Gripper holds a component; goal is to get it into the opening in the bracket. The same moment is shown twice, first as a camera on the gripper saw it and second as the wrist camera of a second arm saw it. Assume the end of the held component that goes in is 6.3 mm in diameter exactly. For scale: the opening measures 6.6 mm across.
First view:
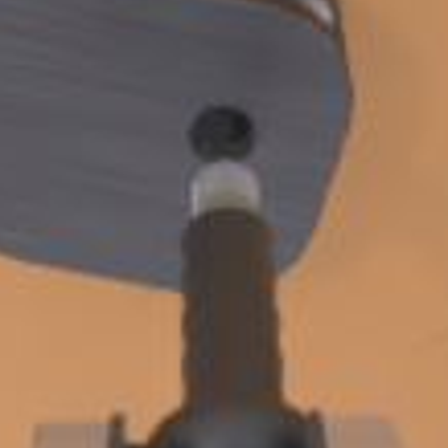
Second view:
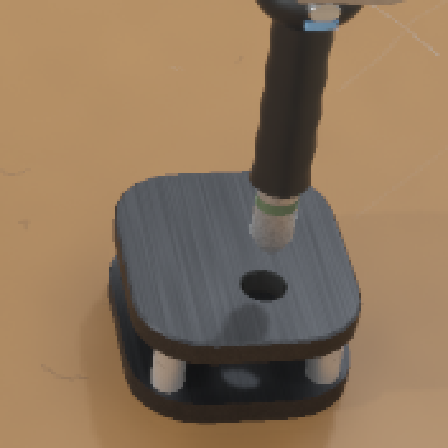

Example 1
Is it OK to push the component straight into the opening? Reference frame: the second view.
Yes. It's lined up and straight, so guide it straight in.
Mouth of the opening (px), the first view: (223, 136)
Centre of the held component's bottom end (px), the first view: (225, 177)
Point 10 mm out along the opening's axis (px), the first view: (224, 187)
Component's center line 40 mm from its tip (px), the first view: (234, 437)
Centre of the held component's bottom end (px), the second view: (270, 244)
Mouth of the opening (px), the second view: (263, 285)
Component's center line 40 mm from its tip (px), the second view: (304, 16)
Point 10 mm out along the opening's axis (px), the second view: (271, 234)
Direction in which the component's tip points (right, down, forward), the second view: [-0.03, 0.74, 0.68]
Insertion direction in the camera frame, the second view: [-0.03, 0.74, 0.67]
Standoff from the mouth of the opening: 8 mm
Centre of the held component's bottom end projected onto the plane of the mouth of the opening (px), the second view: (263, 285)
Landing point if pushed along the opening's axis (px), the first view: (223, 136)
